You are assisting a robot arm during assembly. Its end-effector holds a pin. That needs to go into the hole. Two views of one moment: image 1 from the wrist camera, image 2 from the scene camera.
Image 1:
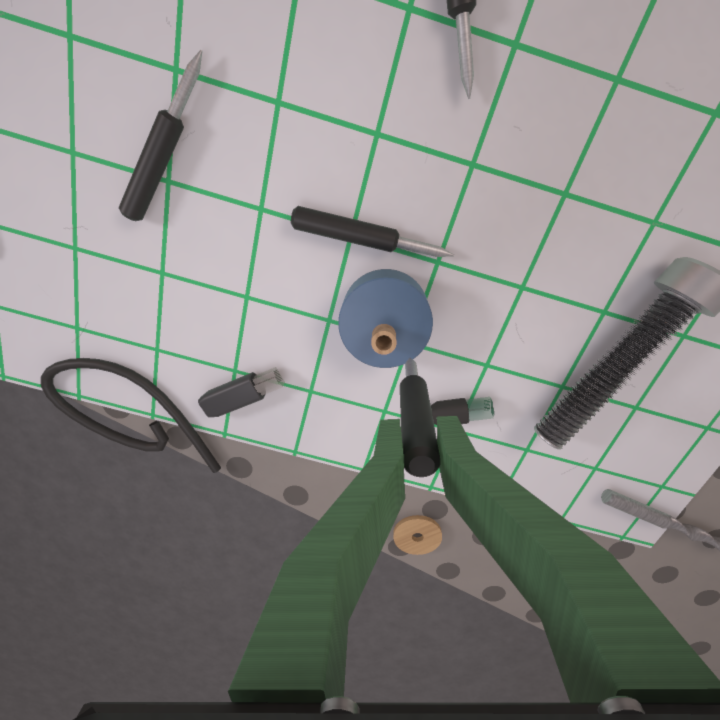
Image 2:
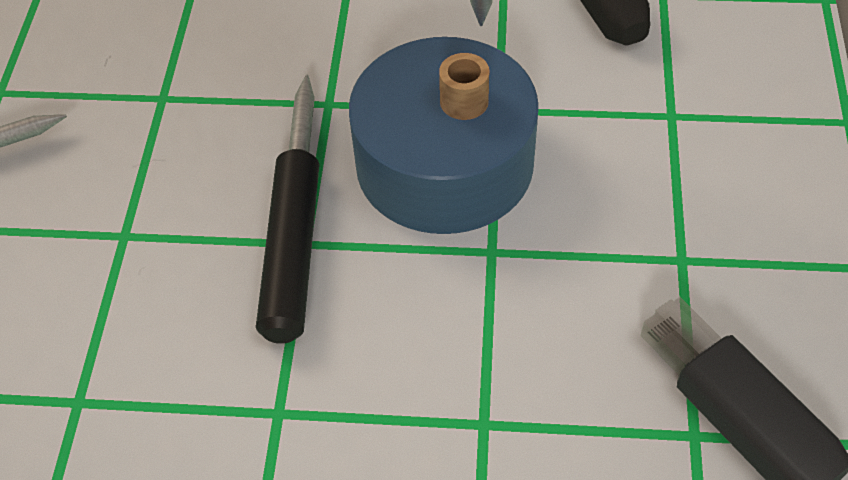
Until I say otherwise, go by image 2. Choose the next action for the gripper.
Shift the pin 4.1 mm to the left and 14.6 mm toward the viewer. Then push it straight in.
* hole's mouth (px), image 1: (383, 342)
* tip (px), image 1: (410, 358)
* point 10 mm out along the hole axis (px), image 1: (383, 350)
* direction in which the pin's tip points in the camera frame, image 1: [0.07, -0.40, 0.91]
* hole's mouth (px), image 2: (464, 71)
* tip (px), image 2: (481, 25)
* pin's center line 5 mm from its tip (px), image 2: (481, 10)
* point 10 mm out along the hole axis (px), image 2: (464, 42)
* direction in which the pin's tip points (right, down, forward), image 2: [0.04, 0.55, 0.83]
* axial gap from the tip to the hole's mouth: 1.5 mm
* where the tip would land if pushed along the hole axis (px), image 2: (481, 29)
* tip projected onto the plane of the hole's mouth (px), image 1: (409, 357)
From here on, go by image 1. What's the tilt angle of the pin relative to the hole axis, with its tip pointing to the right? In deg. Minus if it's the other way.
1
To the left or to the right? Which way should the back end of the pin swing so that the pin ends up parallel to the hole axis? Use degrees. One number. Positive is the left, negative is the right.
-1
